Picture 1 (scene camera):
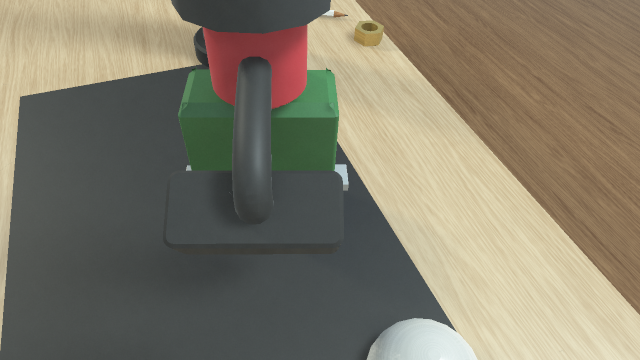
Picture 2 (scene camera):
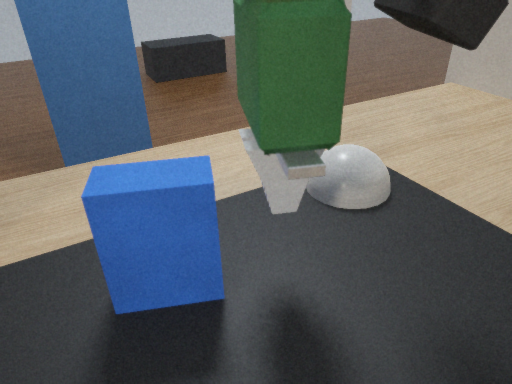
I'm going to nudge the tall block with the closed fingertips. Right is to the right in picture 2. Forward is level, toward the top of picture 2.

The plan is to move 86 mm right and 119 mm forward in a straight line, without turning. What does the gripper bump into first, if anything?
Nothing
